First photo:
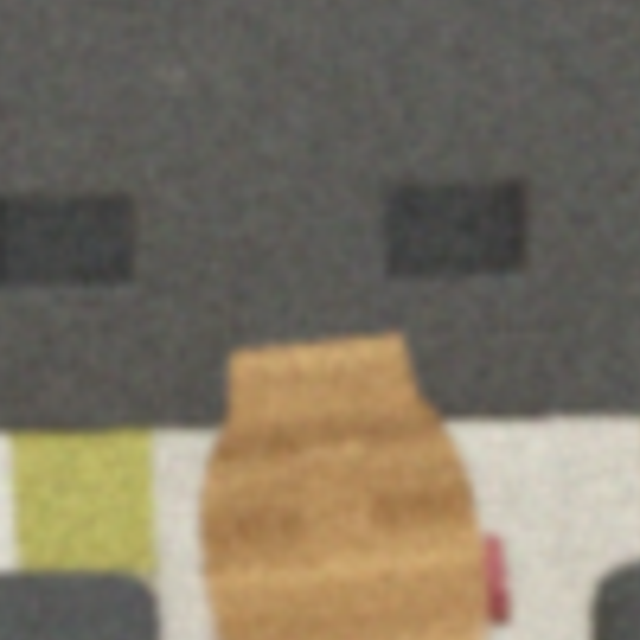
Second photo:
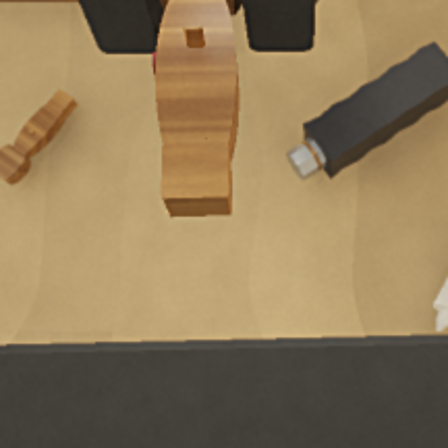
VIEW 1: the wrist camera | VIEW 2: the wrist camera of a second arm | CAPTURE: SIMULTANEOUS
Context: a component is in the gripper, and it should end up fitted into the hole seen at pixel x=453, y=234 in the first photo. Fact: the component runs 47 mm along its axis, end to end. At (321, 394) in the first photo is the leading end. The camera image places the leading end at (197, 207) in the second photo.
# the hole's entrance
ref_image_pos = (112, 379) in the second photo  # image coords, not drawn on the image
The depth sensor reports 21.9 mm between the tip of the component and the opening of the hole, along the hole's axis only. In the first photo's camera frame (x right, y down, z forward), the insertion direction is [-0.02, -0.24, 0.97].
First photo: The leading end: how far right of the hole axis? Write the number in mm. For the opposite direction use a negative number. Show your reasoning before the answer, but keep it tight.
Leading end at (321, 394), hole at (453, 234)
Gap along the axis ≈ 21.9 mm
Pushed straight in, it lands at (319, 269)
Its miss has a component of 138.3 px left
Scale that way ≈ 16.4 px/mm
Offset = 138.3 / 16.4 = 8.4 mm
Final answer: -8.4

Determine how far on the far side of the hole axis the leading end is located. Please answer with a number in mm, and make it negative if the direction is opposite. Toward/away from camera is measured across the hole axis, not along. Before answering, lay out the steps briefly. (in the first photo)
The first photo: leading end at (321, 394), hole at (453, 234)
The second photo: leading end at (197, 207), hole at (112, 379)
Let g be the gap along the axis, d the offset away from the first photo's camera, and s the offset to the right in the first photo
s ≈ -8.4 mm
In the first photo it looks 5.8 mm out along the axis: 0.27 g + 0.95 d + 0.13 s = 5.8
In the second photo it looks 21.7 mm out along the axis: 0.99 g - 0.16 d - 0.04 s = 21.7
Solving: g = 21.8 mm, d = 1.1 mm
Final answer: 1.1

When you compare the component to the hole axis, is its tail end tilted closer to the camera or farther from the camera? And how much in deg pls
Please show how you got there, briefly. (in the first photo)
If it were straight, the component would be seen about 20° from end-on
It's seen about 20° from end-on
Its tail end leans 20 - 20 = 0°
Final answer: 0°

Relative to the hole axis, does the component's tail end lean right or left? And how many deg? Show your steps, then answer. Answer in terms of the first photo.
Leading end at (321, 394)
20 mm back along its center line: (343, 574)
If it were straight, that would be at (324, 574)
The difference has a component of 19.0 px right
At about 25.81 px/mm, that's 19.0 / 25.81 = 0.7 mm
Its tail end leans asin(0.7 / 20) = 2° that way, so its leading end points left
Final answer: right, 2°
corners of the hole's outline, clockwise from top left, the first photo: (383, 190), (523, 186), (523, 277), (385, 281)
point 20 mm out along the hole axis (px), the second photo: (126, 215)
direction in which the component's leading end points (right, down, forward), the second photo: [0.05, 0.94, -0.33]
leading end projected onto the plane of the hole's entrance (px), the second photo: (189, 380)
